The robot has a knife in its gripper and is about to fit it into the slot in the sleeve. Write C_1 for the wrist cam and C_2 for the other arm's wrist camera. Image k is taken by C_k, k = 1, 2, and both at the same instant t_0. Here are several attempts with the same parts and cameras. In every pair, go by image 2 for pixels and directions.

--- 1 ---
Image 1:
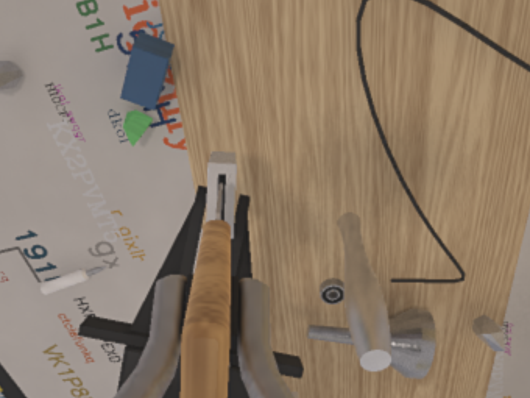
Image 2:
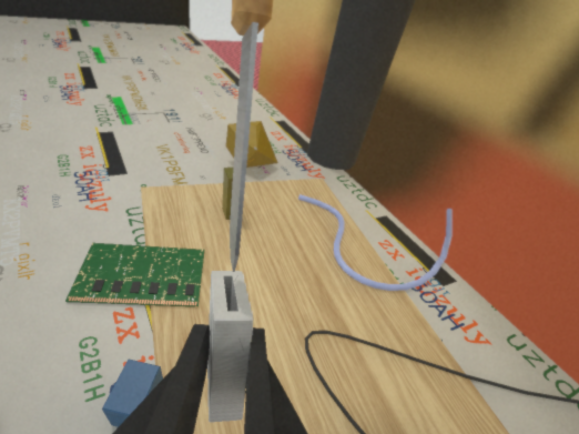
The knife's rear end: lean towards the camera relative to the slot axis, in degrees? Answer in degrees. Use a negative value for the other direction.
0.0
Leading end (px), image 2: [232, 264]
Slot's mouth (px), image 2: [230, 291]

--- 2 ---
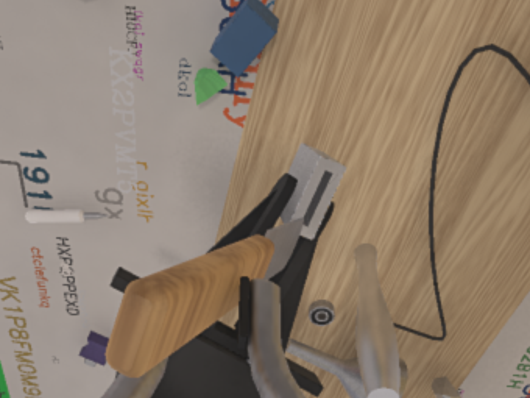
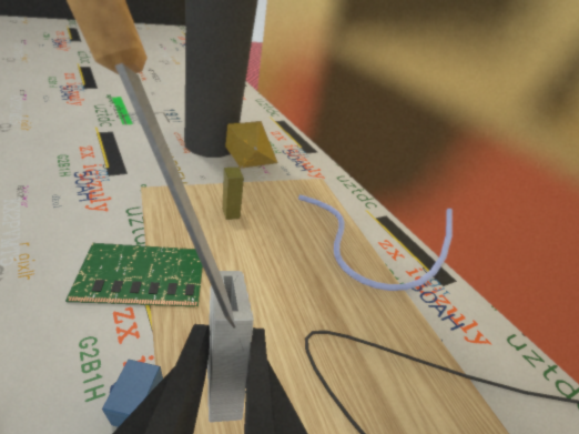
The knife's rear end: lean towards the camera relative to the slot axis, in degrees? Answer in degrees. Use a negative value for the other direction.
2.2
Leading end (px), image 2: [232, 317]
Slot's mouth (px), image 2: [230, 291]

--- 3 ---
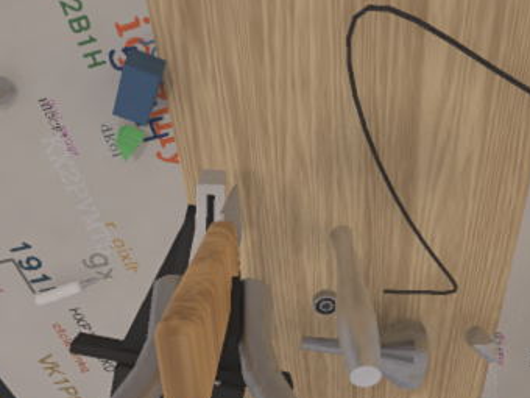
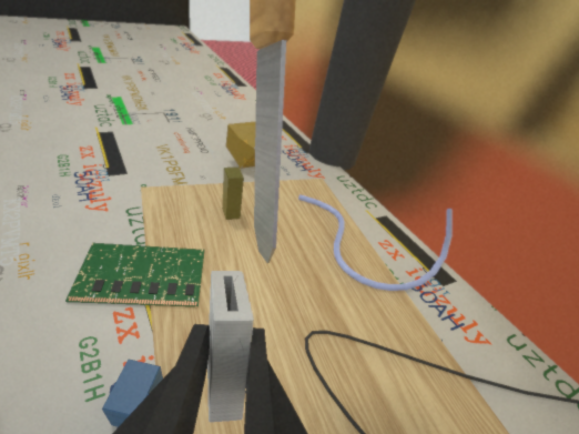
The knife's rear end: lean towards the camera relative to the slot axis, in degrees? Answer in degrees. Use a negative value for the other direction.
0.6
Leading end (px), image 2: [263, 257]
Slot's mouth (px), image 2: [230, 291]
